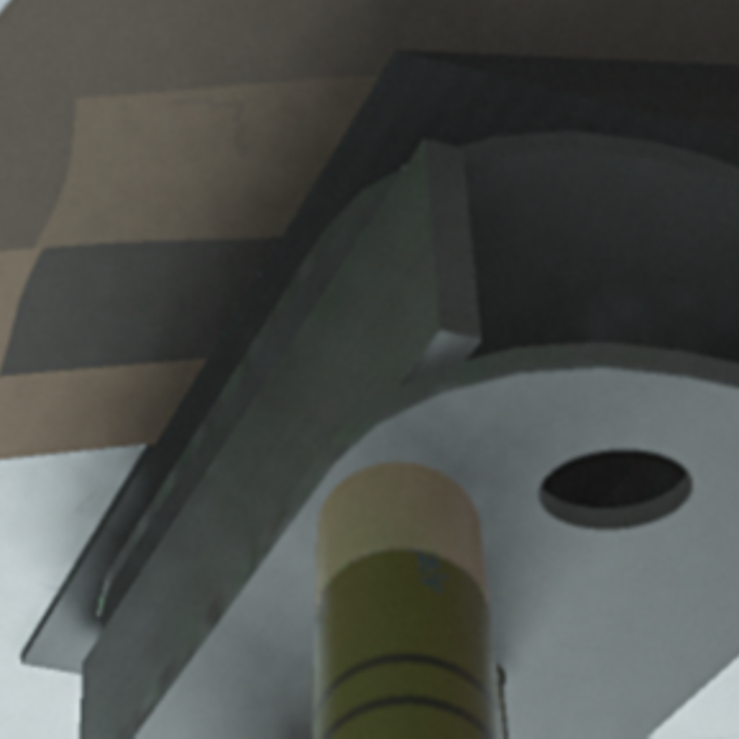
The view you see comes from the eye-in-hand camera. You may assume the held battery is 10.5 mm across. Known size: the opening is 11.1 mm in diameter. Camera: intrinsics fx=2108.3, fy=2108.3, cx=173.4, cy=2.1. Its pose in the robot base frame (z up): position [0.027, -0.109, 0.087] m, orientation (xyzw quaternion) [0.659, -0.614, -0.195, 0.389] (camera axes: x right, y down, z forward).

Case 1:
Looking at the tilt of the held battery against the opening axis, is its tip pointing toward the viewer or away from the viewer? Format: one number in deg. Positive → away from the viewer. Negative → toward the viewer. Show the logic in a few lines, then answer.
If it were straight, the held battery would be seen about 60° from end-on
It's seen about 34° from end-on
Its rear end leans 60 - 34 = 26° toward the viewer, so its tip points away from the viewer
=> 26
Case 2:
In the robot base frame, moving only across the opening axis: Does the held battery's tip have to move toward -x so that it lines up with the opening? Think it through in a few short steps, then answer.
Move to the right ≈ 14.8 mm, along [0.33, -0.92, 0.22]
Move away from the viewer ≈ 15.2 mm, along [-0.94, -0.31, 0.12]
x: 14.8 × 0.33 + 15.2 × -0.94 = -9.4 mm
=> yes
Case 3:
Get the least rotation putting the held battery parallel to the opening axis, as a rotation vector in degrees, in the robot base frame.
[8, -24, 6]
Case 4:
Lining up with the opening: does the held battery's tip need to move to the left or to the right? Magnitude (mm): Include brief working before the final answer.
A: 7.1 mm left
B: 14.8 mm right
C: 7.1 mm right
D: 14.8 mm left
Tip at (398, 528), opening at (615, 490)
Gap along the axis ≈ 10.7 mm
Pushed straight in, it lands at (389, 387)
Its miss has a component of 213.3 px to the left
Scale that way ≈ 14.45 px/mm
Offset = 213.3 / 14.45 = 14.8 mm
=> B
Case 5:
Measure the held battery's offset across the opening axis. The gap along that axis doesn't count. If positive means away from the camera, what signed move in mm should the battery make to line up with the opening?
+15.2 mm
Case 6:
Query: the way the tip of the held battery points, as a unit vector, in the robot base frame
[-0.45, -0.35, -0.82]
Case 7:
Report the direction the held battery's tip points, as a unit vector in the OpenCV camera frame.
[0.08, -0.34, 0.94]
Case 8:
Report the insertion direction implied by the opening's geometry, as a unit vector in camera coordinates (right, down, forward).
[0.02, -0.72, 0.70]
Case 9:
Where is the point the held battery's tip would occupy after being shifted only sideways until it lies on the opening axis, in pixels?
(635, 628)
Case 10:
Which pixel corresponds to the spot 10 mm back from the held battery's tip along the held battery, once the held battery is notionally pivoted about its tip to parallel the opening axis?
(407, 674)
